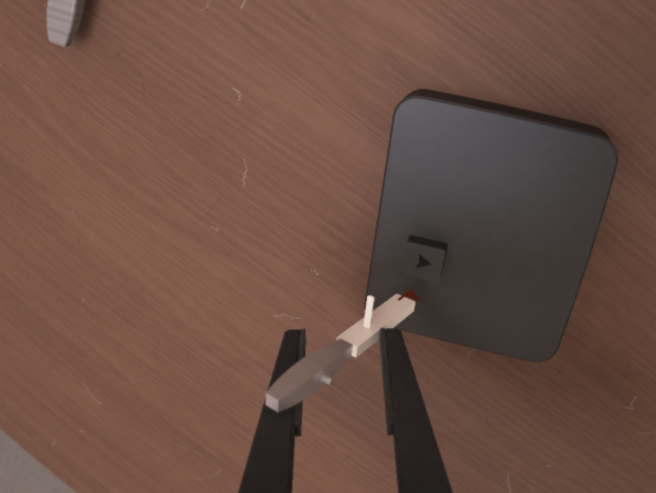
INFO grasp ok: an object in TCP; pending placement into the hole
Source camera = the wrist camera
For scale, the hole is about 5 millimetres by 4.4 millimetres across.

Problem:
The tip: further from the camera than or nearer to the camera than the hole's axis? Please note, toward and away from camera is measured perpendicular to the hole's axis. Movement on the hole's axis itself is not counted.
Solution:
Further

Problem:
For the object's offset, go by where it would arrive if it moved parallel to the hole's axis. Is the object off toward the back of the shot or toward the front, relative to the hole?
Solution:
Toward the back

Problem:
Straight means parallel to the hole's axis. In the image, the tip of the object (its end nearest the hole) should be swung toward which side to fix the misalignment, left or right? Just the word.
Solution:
left

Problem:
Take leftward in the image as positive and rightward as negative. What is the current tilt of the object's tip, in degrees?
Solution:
-19°
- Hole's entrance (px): [422, 262]
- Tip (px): [413, 295]
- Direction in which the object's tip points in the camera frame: [0.56, -0.30, 0.77]
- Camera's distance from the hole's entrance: 18.1 cm
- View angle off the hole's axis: 27°

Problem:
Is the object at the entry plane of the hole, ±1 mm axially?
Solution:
No
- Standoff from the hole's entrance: 9 mm
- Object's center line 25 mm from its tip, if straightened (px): [396, 341]
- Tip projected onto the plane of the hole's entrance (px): [419, 281]
